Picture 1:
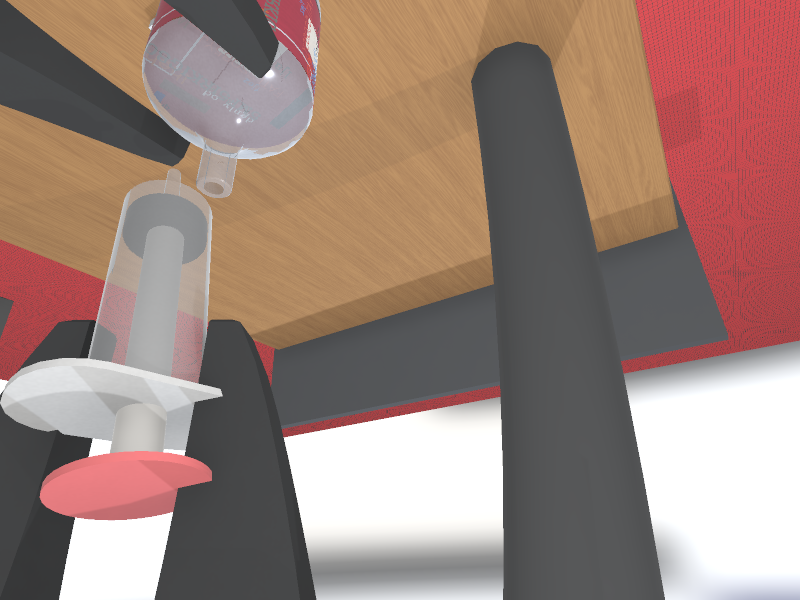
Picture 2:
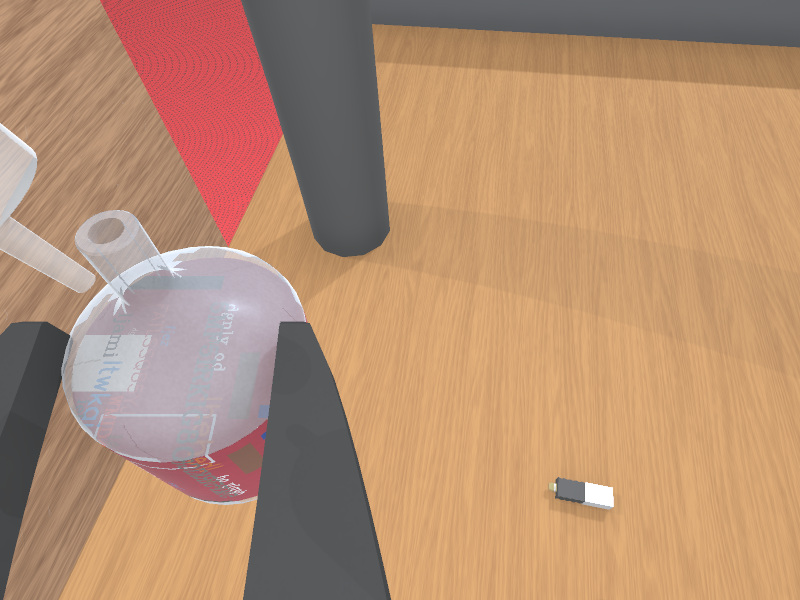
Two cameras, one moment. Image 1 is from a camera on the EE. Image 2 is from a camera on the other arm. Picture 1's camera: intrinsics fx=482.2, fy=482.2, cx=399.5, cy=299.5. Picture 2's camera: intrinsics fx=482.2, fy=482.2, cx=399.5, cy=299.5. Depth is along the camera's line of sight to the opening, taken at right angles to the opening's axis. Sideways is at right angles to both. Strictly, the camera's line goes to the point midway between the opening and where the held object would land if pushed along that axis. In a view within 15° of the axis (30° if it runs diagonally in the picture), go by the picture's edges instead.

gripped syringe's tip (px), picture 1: (174, 173)
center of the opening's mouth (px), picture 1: (213, 188)
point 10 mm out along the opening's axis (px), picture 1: (208, 215)
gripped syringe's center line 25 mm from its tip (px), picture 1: (166, 230)
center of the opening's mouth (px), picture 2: (106, 230)
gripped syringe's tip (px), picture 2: (86, 283)
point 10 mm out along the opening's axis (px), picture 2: (73, 186)
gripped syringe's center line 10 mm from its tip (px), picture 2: (25, 246)
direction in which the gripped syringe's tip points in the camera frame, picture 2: [0.31, 0.49, 0.81]
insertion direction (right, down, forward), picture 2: [0.00, 0.55, 0.83]
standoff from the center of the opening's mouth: 1 mm
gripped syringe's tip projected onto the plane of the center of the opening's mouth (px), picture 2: (88, 286)
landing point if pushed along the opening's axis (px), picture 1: (174, 171)
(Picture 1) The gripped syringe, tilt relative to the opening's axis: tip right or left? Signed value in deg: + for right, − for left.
-3.9
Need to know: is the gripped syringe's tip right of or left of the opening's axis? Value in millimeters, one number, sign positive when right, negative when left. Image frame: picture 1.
-11
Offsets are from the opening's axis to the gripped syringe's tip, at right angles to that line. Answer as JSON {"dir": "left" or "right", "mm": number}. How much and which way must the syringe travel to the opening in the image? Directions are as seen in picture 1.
{"dir": "right", "mm": 11}
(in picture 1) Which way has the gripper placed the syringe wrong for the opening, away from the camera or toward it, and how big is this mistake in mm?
Toward the camera, 3 mm.
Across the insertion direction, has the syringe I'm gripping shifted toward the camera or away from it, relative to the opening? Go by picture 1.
It has shifted toward the camera.
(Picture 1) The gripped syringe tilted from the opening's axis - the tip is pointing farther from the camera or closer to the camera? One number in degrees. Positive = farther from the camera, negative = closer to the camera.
17.9
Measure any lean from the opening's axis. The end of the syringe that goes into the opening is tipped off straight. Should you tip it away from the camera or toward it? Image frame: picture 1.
toward
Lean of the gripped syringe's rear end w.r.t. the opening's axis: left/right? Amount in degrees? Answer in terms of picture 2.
14.4° left
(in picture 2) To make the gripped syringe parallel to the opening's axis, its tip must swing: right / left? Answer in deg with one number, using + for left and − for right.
14.4
